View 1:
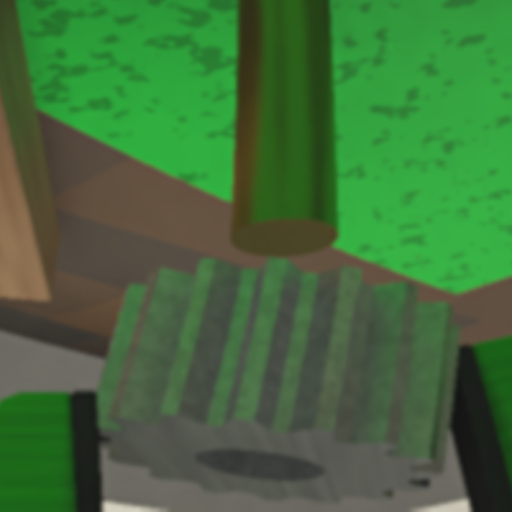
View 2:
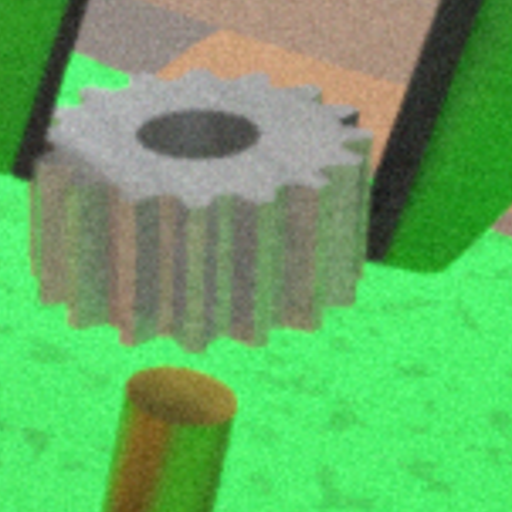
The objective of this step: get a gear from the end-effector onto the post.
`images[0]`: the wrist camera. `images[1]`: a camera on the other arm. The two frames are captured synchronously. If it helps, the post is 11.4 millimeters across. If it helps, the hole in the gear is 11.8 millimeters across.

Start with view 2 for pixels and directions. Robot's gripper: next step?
Swing the gear's tail end 9 degrees to the right, pivoting on its leading end. Move the gear 1.1 mm to the right and 4.6 mm toward the viewer. Then guide it straight on.
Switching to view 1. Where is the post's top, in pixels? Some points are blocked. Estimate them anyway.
(284, 238)
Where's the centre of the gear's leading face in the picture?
(290, 323)
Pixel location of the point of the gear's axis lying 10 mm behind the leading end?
(271, 415)
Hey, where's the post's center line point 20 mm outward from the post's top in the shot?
(279, 414)
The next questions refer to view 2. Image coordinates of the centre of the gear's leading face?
(194, 273)
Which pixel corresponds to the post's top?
(181, 395)
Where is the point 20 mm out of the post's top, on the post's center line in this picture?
(217, 221)
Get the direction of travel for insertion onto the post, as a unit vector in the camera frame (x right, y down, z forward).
[-0.08, 0.83, 0.55]
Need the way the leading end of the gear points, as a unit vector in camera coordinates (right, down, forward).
[0.08, 0.85, 0.51]
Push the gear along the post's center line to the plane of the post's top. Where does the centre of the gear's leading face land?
(174, 370)
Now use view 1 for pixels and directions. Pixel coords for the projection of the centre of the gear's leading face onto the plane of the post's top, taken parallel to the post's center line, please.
(292, 221)
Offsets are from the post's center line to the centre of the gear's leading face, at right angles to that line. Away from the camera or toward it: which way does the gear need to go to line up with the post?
away
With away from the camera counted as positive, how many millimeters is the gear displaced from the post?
-4.7 mm
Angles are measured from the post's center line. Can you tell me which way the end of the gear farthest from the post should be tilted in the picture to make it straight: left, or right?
Right
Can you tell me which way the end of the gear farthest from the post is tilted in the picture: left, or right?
Left
